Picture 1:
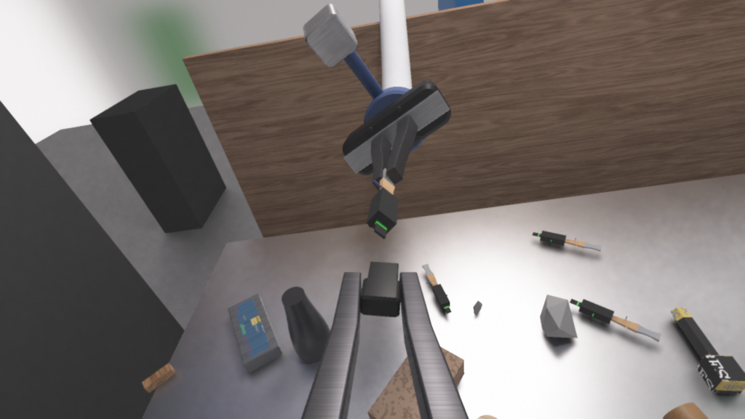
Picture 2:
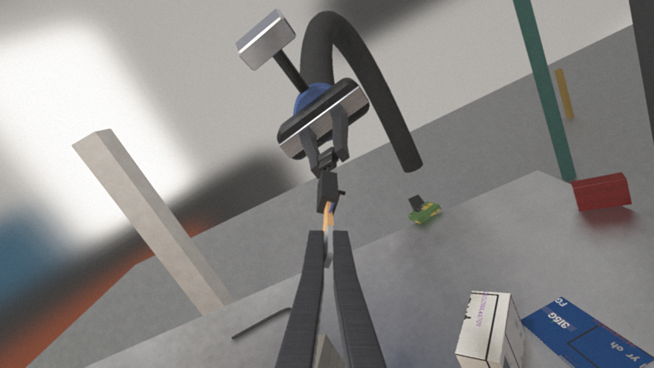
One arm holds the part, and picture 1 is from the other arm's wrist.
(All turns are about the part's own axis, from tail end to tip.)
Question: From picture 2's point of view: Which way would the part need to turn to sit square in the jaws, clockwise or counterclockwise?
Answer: counterclockwise
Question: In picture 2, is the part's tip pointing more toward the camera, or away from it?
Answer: away
